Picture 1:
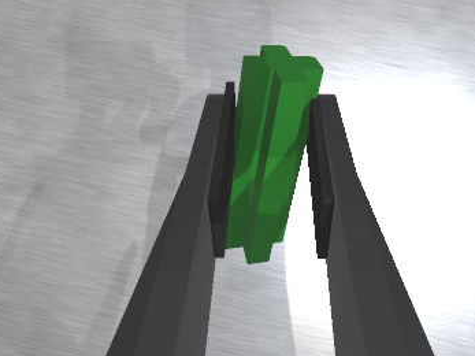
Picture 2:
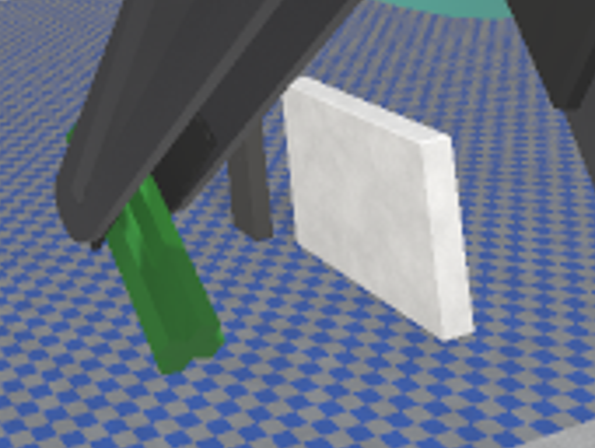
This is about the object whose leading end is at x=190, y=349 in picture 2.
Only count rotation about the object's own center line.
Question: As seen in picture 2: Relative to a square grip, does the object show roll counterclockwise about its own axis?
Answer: No

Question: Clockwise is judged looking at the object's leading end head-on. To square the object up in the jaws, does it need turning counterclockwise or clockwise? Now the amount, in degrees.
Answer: Counterclockwise, 16°

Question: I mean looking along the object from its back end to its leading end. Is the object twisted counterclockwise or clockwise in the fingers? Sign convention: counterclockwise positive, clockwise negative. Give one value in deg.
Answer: +16
